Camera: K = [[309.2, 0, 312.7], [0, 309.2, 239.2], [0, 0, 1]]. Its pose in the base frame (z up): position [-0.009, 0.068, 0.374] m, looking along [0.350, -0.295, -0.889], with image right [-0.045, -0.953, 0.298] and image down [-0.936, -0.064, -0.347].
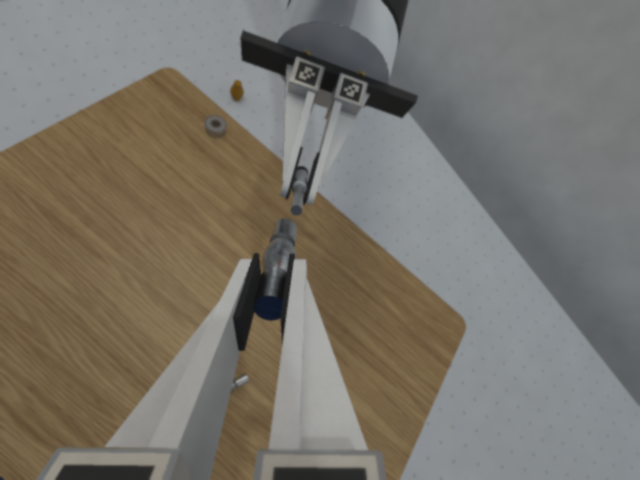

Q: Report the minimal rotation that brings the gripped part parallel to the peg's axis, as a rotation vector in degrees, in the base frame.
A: [0, 0, 0]

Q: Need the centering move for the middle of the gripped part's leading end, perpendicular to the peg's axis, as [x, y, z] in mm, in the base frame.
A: [-0.2, -3.5, 1.1]

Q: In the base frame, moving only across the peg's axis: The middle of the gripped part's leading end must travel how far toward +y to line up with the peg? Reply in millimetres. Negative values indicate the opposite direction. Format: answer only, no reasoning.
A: -4

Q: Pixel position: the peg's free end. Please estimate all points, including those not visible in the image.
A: (296, 210)

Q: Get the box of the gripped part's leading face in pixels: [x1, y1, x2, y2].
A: [273, 218, 296, 238]

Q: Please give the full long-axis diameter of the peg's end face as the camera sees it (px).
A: 12

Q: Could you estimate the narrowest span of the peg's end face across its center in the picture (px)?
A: 10

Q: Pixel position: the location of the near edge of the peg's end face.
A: (297, 205)

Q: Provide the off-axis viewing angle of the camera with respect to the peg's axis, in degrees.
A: 24

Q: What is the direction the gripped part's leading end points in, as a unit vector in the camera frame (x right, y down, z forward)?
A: [0.01, -0.49, 0.87]

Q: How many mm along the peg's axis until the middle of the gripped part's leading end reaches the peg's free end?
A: 19 mm

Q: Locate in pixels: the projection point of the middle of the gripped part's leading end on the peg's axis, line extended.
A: (293, 228)
